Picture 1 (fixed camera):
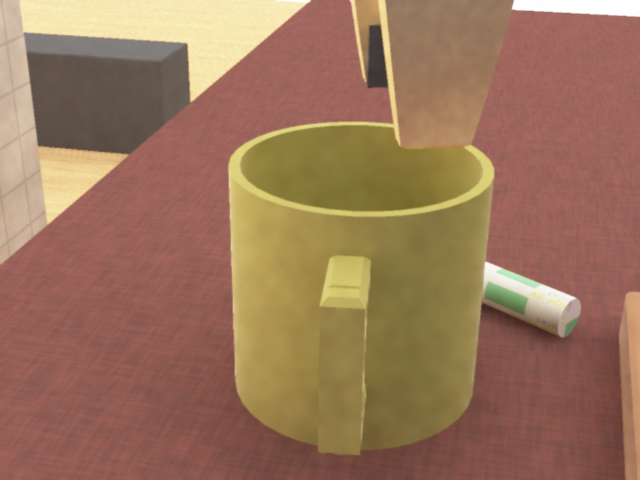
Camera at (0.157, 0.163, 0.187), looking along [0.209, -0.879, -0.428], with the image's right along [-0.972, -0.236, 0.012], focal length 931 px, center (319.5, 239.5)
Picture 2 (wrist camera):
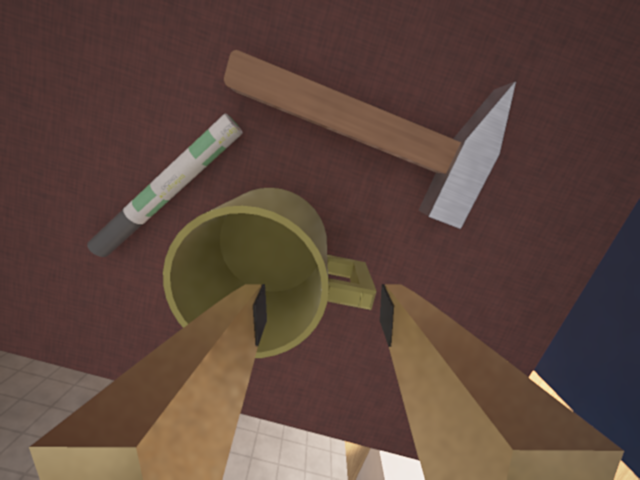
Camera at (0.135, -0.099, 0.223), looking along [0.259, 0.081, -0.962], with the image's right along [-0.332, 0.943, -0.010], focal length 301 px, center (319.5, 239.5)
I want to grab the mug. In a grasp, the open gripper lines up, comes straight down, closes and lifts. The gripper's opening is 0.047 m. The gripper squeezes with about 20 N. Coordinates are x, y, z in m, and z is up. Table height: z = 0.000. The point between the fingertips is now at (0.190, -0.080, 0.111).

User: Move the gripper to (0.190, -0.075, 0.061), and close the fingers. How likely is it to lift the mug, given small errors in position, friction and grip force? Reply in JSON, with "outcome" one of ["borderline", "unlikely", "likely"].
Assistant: {"outcome": "likely"}

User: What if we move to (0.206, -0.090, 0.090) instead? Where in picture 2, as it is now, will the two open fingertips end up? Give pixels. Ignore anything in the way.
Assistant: (243, 303) and (339, 303)

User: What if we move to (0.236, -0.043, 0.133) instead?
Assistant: (310, 457) and (431, 458)
